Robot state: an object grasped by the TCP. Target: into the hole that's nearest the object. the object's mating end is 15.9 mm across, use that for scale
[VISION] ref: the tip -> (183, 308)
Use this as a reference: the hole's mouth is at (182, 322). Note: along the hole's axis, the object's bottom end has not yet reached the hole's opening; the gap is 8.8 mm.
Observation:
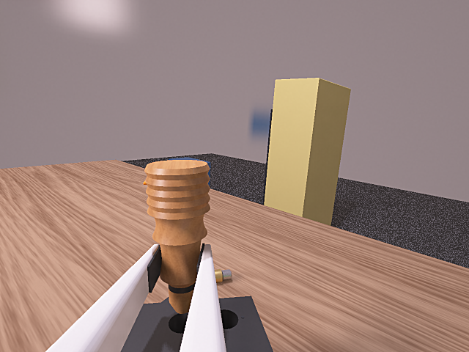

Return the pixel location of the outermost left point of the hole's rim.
(168, 323)
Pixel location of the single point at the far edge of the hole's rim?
(182, 312)
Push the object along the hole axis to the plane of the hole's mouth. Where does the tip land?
(183, 321)
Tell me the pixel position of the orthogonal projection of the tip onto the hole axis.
(182, 309)
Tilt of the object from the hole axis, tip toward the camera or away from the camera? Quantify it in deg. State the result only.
toward, 1 degree
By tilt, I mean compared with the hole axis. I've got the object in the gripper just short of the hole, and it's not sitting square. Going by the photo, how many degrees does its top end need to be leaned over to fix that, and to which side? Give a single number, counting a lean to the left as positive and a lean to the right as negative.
-3°
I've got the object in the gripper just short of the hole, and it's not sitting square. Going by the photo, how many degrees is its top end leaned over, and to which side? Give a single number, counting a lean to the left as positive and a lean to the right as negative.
3°
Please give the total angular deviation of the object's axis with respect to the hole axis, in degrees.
4 degrees
